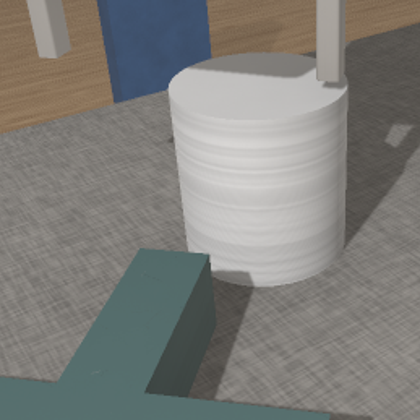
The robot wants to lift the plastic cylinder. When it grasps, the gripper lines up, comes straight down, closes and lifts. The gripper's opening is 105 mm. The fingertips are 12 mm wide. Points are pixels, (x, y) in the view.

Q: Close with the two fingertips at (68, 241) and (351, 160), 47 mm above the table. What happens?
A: A finger catches its edge, and pushes it aside.
